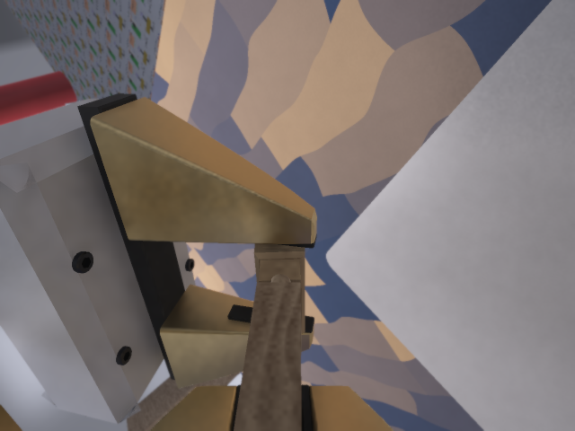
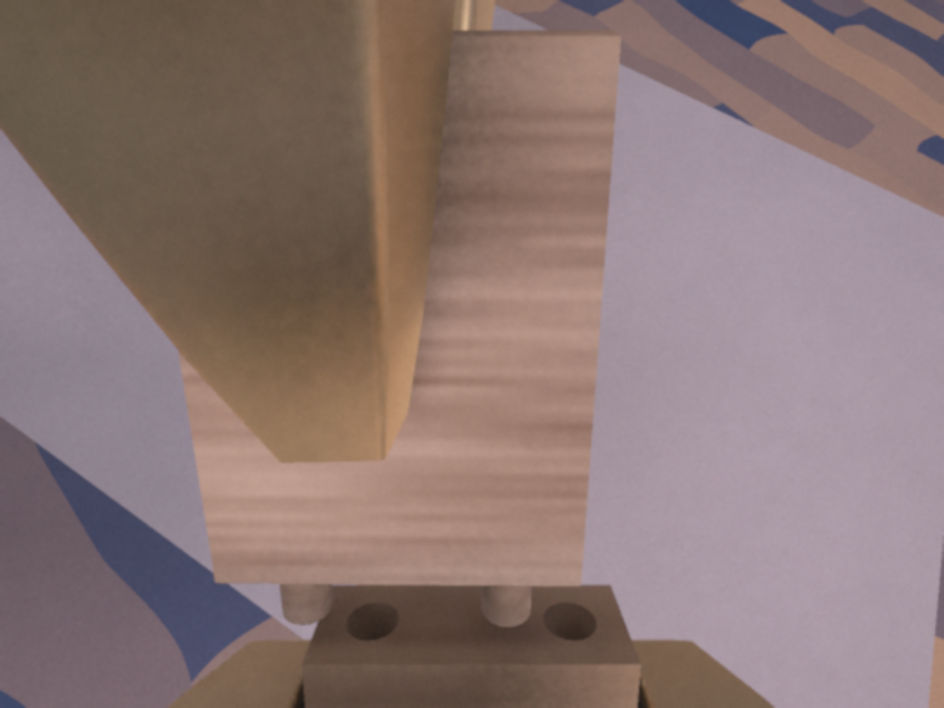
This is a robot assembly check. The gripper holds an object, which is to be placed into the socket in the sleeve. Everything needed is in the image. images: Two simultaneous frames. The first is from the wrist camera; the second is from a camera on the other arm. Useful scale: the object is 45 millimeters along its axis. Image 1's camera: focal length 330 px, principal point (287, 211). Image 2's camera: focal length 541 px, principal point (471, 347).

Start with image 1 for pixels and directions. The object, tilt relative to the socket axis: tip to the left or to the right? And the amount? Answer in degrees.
3° right

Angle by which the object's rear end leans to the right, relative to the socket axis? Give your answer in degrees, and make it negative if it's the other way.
-3

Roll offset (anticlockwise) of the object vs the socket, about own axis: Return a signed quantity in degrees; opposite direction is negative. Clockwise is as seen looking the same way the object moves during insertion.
-1

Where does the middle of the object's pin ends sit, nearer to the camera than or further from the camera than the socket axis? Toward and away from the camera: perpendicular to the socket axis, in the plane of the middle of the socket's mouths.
nearer

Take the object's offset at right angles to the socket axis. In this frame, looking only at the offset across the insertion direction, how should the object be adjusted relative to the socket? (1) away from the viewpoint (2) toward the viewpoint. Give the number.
1

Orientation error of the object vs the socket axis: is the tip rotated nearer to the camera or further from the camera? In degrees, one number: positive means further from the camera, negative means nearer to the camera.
0

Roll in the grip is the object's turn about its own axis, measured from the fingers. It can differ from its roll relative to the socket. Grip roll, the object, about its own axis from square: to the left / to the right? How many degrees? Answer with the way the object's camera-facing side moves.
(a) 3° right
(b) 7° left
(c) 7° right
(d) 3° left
d
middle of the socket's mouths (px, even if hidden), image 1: (281, 321)
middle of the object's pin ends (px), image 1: (281, 307)
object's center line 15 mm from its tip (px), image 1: (278, 365)
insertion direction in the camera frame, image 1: [-0.02, -0.51, 0.86]
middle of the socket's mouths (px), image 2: (471, 620)
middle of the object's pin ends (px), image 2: (407, 612)
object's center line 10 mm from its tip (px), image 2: (403, 513)
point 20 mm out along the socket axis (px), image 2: (471, 405)
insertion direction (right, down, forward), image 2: [0.00, 0.97, 0.23]
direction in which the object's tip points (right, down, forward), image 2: [0.00, 0.96, 0.29]
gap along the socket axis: 0.7 mm
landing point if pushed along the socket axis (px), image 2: (407, 619)
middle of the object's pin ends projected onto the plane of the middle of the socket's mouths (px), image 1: (281, 304)

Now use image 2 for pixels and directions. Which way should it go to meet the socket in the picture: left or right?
Right

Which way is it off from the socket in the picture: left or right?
Left

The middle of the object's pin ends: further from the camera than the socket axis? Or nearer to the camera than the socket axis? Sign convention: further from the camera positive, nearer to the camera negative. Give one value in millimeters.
0.5
